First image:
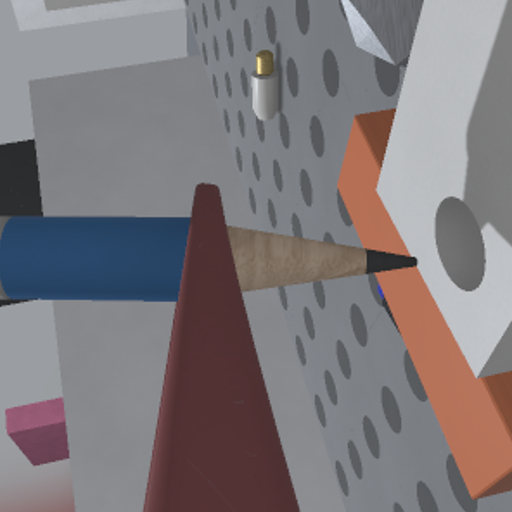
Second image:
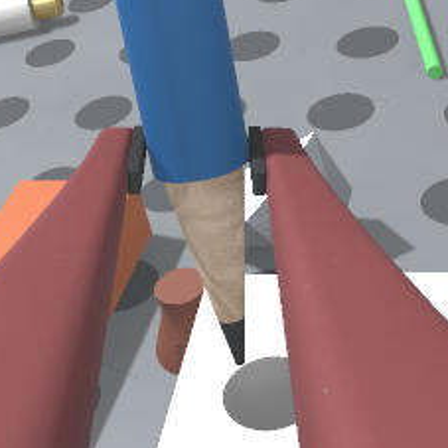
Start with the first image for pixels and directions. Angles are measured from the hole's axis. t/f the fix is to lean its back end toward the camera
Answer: true
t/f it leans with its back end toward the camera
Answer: false
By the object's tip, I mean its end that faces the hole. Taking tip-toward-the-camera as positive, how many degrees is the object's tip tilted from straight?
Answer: 11 degrees
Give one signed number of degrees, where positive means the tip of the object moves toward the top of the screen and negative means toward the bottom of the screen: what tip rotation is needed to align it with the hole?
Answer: 12
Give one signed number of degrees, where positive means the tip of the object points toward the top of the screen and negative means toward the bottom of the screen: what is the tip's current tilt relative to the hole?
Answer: -12
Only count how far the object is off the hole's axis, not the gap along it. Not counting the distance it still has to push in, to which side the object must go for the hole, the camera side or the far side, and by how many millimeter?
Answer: To the camera side, 5 mm.
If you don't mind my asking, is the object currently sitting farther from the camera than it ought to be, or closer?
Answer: farther
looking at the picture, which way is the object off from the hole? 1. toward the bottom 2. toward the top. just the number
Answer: 1
